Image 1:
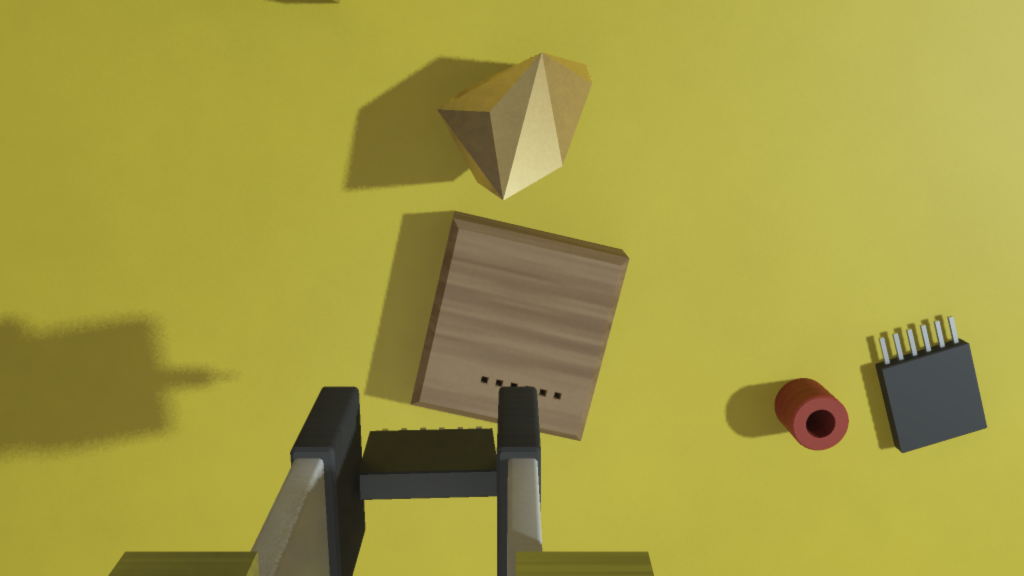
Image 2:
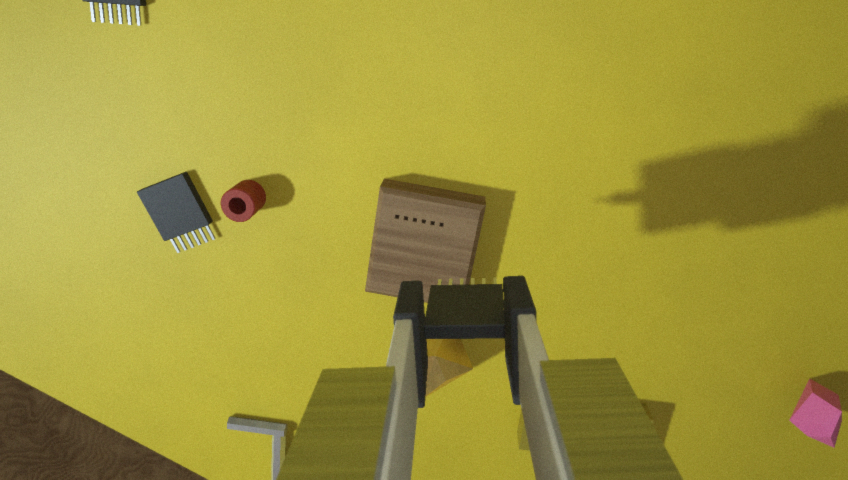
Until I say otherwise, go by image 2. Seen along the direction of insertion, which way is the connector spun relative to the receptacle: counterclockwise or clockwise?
It's spun counterclockwise.
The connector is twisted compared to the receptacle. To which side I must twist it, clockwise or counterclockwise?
Clockwise
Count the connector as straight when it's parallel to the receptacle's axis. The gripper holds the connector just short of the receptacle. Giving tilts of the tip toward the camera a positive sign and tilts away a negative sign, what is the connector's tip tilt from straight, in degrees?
+4°
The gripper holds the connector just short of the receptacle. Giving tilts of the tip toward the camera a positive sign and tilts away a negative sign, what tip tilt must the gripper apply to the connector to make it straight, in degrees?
-4°
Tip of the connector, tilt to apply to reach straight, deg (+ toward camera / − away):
-4°
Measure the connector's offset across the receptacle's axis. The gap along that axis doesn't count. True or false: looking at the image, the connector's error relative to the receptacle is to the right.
True
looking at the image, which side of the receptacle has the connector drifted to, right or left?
right
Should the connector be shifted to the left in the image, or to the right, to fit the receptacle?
It should be shifted to the left.
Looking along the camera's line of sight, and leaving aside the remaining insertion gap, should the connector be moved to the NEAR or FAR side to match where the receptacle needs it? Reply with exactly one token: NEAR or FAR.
NEAR
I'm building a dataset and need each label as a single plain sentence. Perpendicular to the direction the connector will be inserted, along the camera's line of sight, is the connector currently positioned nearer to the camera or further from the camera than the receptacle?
It is positioned further from the camera.
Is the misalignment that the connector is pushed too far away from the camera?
Yes
